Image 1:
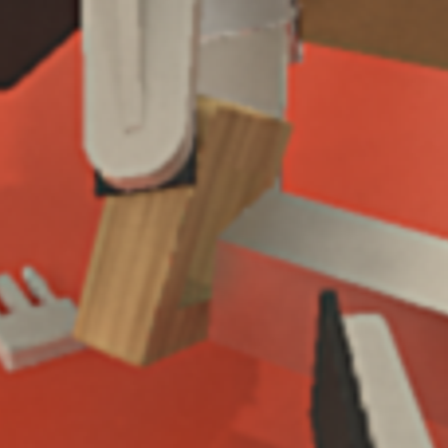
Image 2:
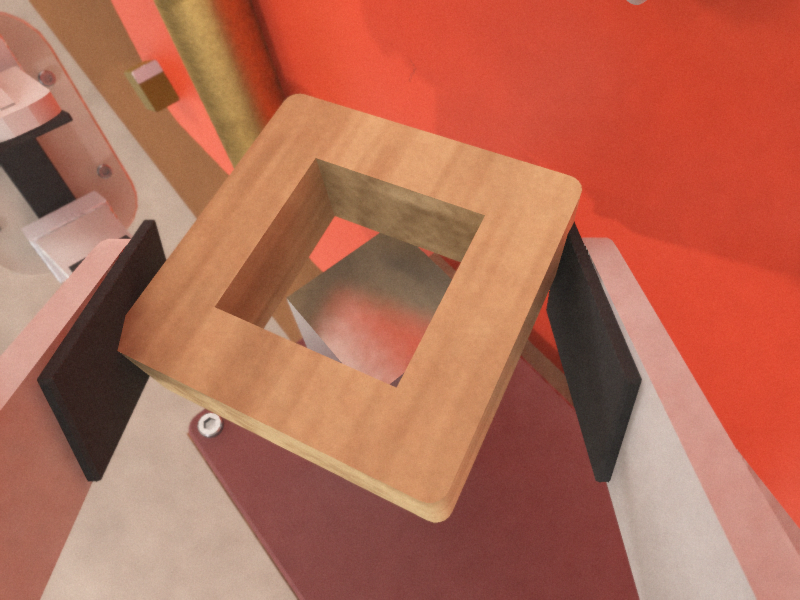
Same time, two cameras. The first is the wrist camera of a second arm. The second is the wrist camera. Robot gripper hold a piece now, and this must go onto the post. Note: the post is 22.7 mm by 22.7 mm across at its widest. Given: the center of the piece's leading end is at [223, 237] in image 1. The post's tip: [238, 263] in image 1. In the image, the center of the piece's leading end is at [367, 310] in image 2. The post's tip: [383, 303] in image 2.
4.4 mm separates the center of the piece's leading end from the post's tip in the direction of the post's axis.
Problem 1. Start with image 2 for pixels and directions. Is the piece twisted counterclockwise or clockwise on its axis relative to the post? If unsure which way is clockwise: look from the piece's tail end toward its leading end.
Counterclockwise
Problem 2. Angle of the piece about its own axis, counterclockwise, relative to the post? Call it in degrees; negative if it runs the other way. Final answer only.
24
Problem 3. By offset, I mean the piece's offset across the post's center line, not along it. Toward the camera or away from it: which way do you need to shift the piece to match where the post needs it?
Away
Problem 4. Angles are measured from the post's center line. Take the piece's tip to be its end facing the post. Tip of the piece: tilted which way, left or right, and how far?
3° to the right
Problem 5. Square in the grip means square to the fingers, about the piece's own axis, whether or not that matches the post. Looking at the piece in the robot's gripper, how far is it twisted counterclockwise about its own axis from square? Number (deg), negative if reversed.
-26
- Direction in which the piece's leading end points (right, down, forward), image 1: [0.88, 0.38, -0.27]
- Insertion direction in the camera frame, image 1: [0.88, 0.35, -0.32]
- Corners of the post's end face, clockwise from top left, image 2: [286, 297], [393, 223], [483, 310], [372, 398]
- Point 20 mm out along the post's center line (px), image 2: [373, 231]
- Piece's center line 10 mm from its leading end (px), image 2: [357, 278]
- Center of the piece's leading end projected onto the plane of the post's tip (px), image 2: [370, 323]
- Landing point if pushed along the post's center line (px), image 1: [243, 243]
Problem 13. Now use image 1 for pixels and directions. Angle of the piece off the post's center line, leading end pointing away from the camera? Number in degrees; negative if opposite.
3
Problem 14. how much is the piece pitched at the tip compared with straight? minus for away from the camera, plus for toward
-3°
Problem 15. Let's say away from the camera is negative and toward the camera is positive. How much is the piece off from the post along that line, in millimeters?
+1 mm
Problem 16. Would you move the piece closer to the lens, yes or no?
No
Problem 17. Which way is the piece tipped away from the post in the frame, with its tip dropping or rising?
dropping
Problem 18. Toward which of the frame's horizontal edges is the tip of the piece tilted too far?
Toward the bottom edge
